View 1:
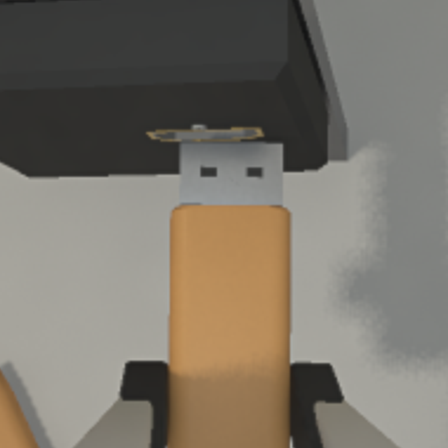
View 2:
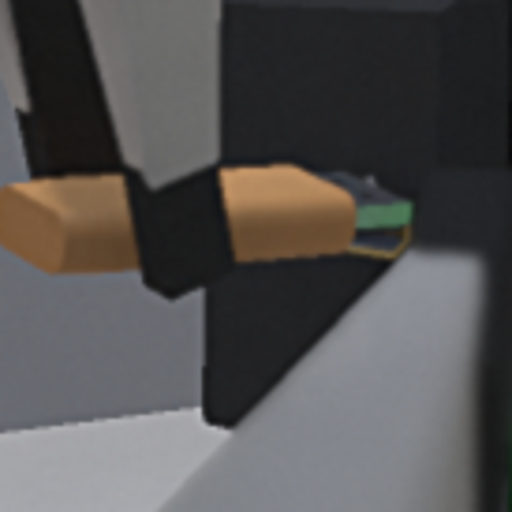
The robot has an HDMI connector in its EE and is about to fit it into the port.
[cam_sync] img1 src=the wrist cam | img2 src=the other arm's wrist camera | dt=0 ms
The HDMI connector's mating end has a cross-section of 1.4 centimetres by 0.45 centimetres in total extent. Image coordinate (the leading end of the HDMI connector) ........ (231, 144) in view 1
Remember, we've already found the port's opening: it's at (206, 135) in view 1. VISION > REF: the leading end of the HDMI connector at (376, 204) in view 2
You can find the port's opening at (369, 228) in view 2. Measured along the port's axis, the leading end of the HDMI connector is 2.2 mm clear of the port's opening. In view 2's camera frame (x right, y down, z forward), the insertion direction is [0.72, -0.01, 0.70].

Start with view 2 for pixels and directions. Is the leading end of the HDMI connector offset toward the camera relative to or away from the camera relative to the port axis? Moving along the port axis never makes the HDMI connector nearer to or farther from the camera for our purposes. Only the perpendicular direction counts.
toward

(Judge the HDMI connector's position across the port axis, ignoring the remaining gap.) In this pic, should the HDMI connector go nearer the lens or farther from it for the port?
Farther

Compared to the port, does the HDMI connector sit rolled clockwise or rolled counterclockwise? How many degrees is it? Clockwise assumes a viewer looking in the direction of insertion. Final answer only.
clockwise, 11°

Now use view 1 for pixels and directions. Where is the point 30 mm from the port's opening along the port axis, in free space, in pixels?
(204, 347)

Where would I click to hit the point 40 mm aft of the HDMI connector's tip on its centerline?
(228, 436)

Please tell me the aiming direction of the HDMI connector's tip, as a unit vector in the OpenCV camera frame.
[0.01, -1.00, 0.06]

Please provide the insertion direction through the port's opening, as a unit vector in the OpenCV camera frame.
[0.01, -1.00, 0.06]

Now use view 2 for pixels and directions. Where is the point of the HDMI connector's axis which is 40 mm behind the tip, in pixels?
(95, 224)

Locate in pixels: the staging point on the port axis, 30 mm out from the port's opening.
(166, 244)

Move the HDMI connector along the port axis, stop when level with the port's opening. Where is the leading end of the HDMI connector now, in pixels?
(390, 203)

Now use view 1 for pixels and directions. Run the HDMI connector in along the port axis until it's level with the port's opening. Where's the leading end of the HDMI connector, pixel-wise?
(231, 128)

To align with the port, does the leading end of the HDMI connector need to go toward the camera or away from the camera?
away

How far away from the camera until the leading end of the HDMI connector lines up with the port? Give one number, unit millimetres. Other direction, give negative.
4.1
